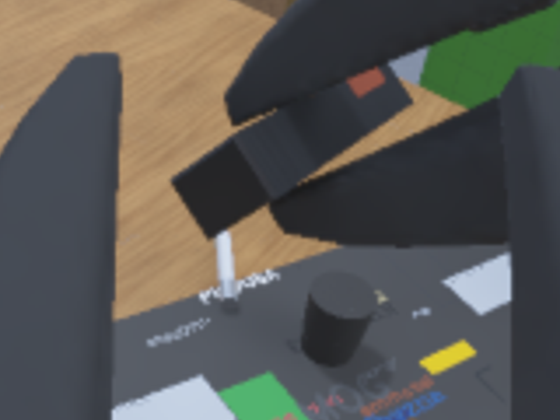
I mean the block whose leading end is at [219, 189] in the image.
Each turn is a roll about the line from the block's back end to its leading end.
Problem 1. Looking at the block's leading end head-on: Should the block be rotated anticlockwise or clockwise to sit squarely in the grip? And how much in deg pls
12 degrees clockwise
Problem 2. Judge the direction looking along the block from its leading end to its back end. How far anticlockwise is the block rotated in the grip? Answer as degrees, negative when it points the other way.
12
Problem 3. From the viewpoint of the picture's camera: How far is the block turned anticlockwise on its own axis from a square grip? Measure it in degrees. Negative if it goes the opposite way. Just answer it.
12
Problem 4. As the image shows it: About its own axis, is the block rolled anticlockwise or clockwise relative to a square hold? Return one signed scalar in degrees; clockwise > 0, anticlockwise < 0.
-12
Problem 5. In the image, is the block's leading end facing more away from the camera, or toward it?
Toward
